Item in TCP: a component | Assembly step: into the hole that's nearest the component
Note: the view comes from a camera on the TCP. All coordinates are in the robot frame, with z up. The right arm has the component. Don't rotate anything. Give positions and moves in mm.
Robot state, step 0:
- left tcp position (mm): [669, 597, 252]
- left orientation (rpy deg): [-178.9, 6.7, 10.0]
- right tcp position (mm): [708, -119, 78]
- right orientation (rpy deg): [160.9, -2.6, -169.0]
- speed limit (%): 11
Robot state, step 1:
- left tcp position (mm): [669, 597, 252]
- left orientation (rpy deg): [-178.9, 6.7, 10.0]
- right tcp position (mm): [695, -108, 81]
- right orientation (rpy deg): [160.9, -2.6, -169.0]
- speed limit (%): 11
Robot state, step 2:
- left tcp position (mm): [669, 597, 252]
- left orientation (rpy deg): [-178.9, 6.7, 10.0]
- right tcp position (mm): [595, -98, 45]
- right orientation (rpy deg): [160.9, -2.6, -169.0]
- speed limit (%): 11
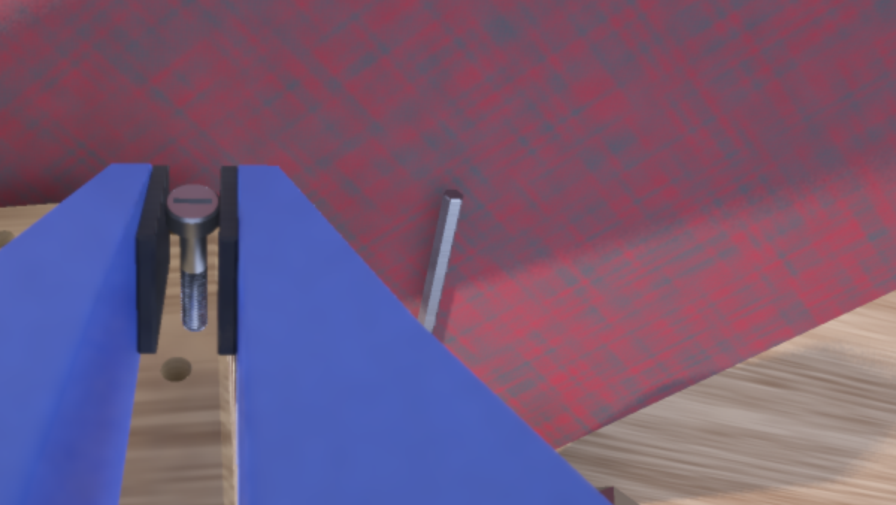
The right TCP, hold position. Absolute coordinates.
[595, -98, 45]
